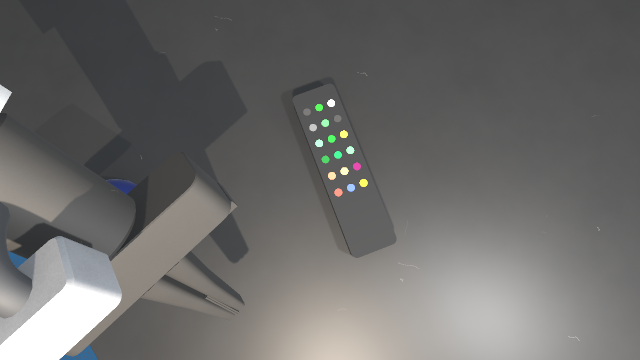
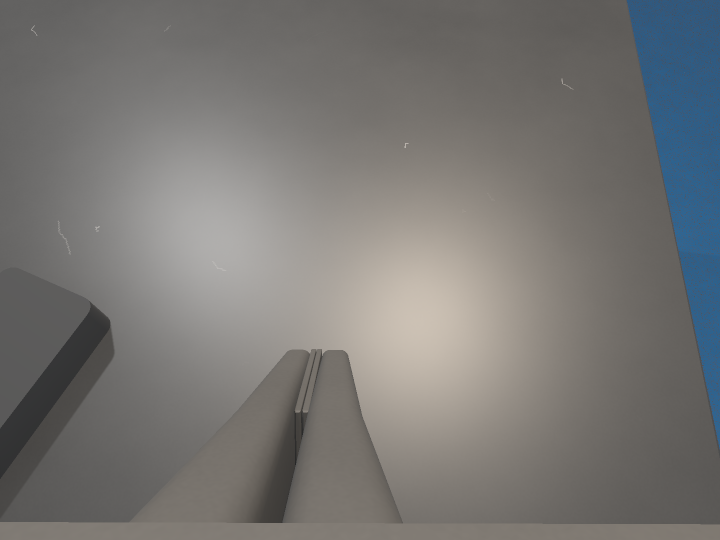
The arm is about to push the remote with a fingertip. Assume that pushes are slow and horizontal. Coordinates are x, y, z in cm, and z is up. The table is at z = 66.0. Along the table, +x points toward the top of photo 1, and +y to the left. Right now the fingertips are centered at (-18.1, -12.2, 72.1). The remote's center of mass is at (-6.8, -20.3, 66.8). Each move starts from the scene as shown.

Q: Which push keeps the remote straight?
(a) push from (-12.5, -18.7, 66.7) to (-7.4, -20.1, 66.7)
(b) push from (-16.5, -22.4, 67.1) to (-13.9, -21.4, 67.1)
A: (b)

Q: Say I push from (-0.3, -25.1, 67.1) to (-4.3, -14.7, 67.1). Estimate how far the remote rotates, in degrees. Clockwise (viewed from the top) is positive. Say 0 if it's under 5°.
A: -44

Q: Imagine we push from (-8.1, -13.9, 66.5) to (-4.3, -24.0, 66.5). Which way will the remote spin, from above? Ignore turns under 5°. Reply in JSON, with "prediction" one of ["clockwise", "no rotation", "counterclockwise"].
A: {"prediction": "clockwise"}
